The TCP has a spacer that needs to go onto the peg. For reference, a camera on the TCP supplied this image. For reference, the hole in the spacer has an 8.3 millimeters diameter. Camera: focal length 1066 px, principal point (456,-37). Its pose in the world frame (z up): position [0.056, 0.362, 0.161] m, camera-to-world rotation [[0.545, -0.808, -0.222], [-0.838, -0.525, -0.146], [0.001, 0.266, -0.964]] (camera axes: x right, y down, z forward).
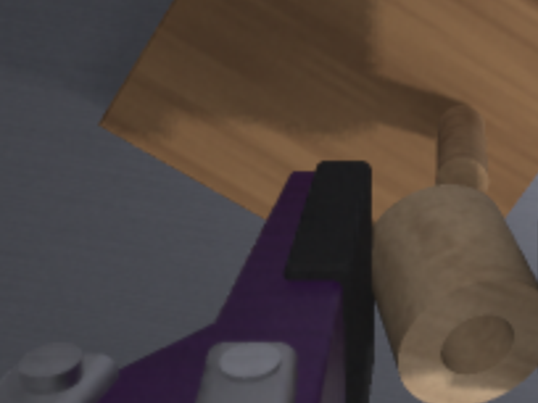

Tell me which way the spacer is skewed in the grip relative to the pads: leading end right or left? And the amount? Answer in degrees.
Left, 17°

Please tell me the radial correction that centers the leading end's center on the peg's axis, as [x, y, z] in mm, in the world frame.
[1.5, -3.2, 0.0]

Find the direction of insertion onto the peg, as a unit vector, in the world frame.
[0.00, 0.00, -1.00]

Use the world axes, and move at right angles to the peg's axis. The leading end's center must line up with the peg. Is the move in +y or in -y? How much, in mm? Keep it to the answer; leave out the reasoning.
-y, 3.2 mm

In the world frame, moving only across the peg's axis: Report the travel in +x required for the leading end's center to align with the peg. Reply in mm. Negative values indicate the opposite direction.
1.5

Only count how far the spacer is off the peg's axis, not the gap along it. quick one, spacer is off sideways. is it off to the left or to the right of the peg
to the left

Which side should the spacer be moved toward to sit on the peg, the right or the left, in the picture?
right

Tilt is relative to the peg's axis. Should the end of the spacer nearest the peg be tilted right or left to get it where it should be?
right

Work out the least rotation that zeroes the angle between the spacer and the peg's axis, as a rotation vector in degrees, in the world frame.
[-20, -1, 0]

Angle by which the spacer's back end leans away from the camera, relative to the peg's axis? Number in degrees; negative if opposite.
10
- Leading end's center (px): (434,243)
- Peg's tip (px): (462,186)
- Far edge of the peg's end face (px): (462,201)
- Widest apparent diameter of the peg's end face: 33 px
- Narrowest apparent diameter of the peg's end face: 30 px
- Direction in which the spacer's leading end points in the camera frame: [-0.29, -0.42, 0.86]
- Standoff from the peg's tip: 15.6 mm
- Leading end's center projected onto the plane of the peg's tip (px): (436,183)
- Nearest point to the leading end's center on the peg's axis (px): (463,247)
